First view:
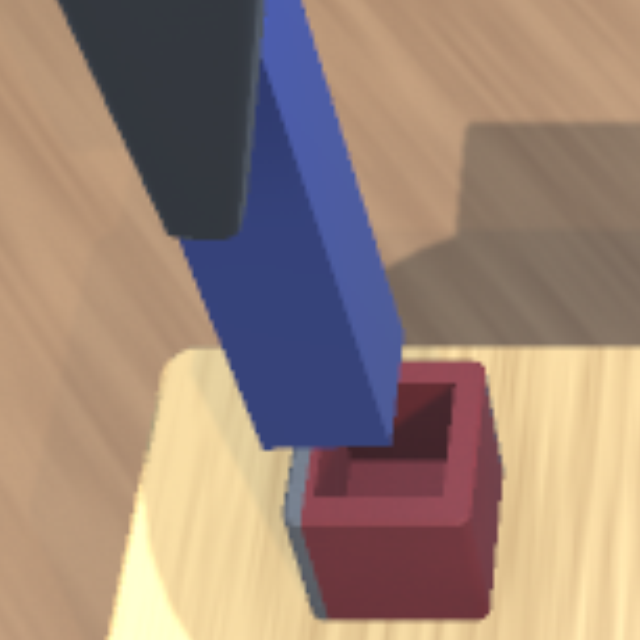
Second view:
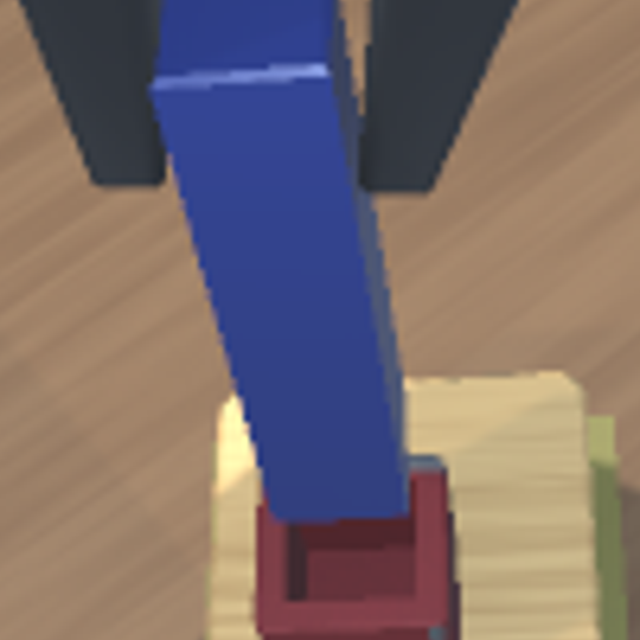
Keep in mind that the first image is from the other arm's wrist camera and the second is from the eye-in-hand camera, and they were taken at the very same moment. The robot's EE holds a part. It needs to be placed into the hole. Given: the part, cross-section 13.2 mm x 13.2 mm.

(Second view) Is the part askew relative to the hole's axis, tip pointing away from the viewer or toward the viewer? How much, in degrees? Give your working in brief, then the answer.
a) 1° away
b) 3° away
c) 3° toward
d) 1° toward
Tip at [342, 465]
50 mm back along its center line: [269, 134]
If it were straight, that would be at [268, 158]
The difference has a component of 23.3 px away from the viewer
At about 9.8 px/mm, that's 23.3 / 9.8 = 2.4 mm
Its top leans asin(2.4 / 50) = 3° that way, so its tip points toward the viewer
Answer: c
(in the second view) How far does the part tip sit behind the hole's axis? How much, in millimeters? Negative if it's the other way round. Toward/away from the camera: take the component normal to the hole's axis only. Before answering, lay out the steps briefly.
The second view: tip at [342, 465], hole at [350, 540]
The first view: tip at [335, 394], hole at [385, 439]
Let g be the gap along the axis, d the offset away from the second view's camera, and s the offset to the right in the second view
s ≈ 1.0 mm
In the second view it looks 7.5 mm out along the axis: 0.46 g + 0.89 d = 7.5
In the first view it looks -3.9 mm across the axis (right is positive): -0.99 d + 0.1 s = -3.9
Solving: g = 8.5 mm, d = 4.0 mm
Answer: 4.0
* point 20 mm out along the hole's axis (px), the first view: [359, 332]
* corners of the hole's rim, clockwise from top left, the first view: [330, 383], [455, 383], [442, 497], [313, 496]
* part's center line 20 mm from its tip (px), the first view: [296, 282]
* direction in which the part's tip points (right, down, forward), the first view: [0.08, 0.70, 0.71]
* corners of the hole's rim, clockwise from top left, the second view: [286, 485], [416, 479], [417, 597], [283, 603]
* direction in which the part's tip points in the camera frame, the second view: [0.14, 0.64, 0.76]
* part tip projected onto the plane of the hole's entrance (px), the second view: [351, 505]
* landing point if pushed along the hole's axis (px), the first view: [347, 438]
